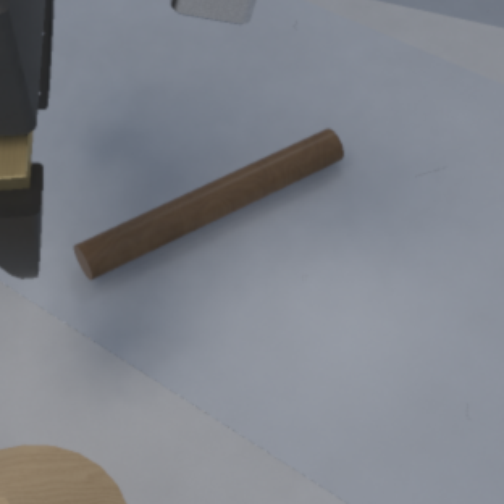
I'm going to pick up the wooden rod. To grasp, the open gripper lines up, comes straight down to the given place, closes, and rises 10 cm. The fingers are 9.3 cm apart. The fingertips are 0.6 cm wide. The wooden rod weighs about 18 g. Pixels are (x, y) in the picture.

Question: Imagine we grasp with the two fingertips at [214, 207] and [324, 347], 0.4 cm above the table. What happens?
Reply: A finger hits the wooden rod on the way in.
